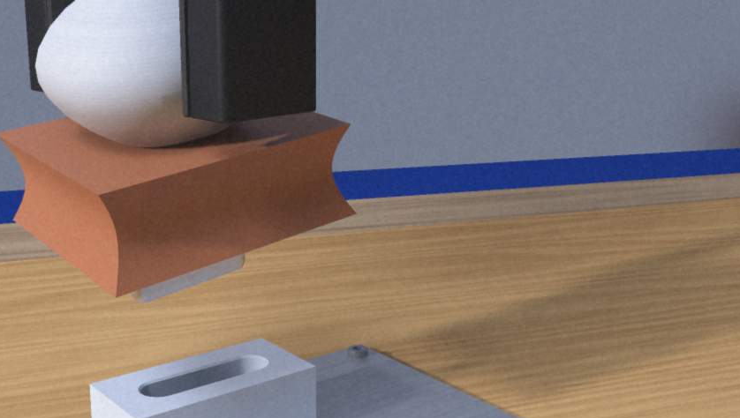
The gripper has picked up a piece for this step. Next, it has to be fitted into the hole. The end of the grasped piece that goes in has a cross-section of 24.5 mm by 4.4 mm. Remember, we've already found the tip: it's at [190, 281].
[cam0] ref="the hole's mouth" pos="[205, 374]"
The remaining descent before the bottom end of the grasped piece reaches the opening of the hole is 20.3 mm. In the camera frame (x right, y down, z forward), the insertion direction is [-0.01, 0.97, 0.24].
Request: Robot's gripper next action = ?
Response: Swing the piece's top 5 degrees right and 7 degrees away from the camera, pivoting on its tip. Shift the piece 2.4 mm right and 1.2 mm away from the camera. Then push it straight in.
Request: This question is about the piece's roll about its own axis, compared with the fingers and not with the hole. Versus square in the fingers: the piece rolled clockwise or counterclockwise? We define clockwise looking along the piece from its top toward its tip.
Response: clockwise
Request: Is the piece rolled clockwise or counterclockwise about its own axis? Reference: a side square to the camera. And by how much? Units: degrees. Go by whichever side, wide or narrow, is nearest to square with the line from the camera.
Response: 26 degrees counterclockwise
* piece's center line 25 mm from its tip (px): [173, 160]
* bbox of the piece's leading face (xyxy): [132, 260, 246, 304]
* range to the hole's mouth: 20.1 cm
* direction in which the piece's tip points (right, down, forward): [0.05, 0.93, 0.37]
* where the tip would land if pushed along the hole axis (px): [193, 378]
